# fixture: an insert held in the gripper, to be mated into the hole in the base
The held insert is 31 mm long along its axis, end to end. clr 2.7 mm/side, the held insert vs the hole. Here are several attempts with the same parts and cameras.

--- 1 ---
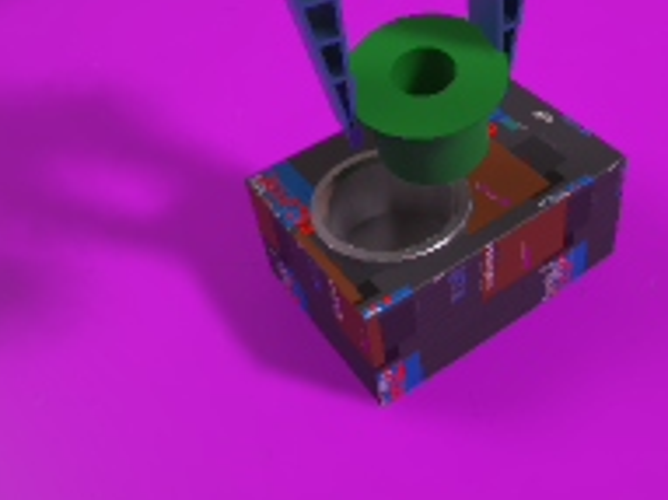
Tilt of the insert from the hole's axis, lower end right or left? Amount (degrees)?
right, 2°
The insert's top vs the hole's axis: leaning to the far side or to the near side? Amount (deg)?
near side, 13°
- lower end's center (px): (432, 138)

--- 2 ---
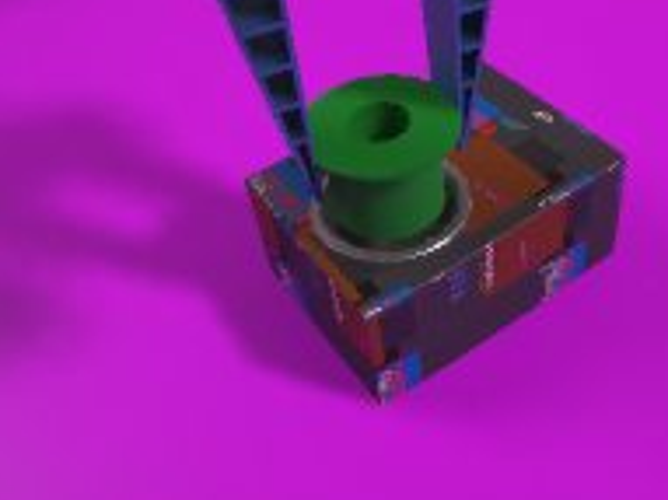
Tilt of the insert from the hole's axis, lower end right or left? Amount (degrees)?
0°
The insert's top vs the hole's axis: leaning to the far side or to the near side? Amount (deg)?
0°
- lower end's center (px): (389, 199)

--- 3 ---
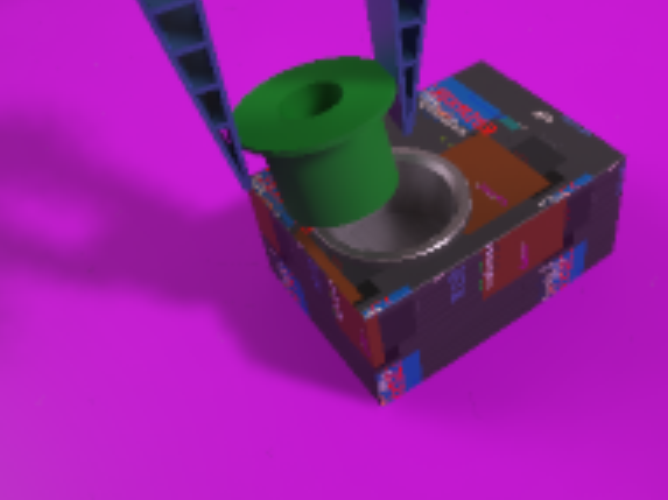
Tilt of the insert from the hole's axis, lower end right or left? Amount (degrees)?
right, 7°
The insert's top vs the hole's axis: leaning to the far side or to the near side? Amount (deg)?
far side, 7°
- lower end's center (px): (340, 188)

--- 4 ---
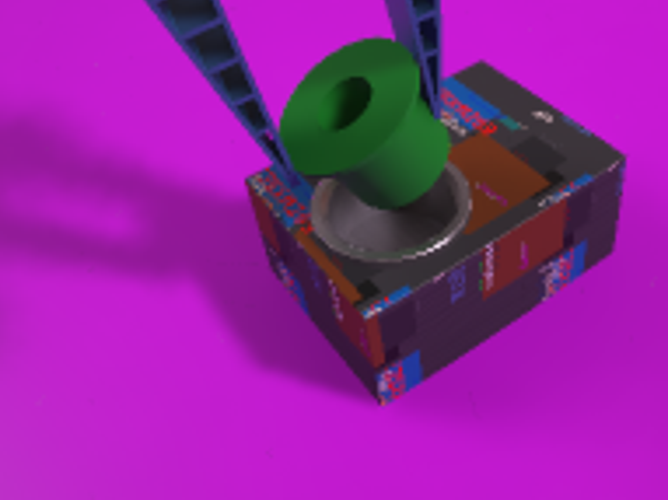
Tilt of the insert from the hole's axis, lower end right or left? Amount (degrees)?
right, 26°
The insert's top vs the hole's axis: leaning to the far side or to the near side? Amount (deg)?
near side, 9°
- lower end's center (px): (399, 159)

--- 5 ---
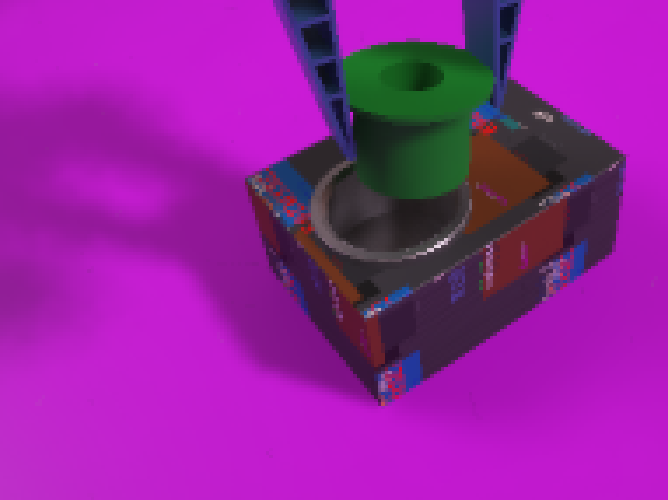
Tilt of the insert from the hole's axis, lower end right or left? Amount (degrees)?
left, 5°
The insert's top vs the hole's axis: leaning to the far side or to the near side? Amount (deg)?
far side, 7°
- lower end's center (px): (412, 165)

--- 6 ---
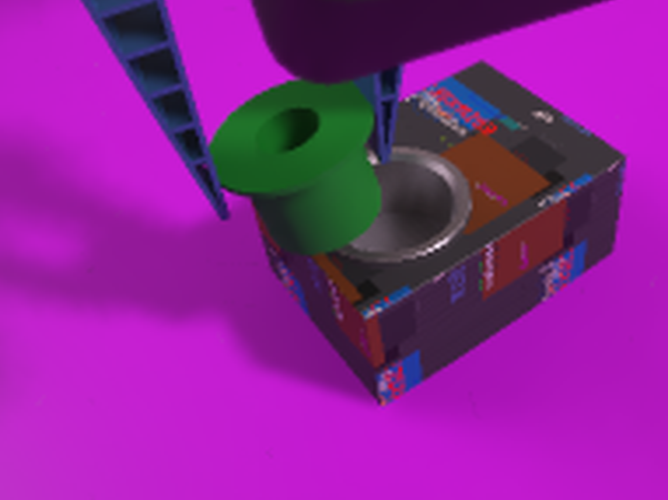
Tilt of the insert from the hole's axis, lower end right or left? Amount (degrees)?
right, 10°
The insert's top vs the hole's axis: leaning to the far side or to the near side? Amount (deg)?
far side, 2°
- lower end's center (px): (324, 209)
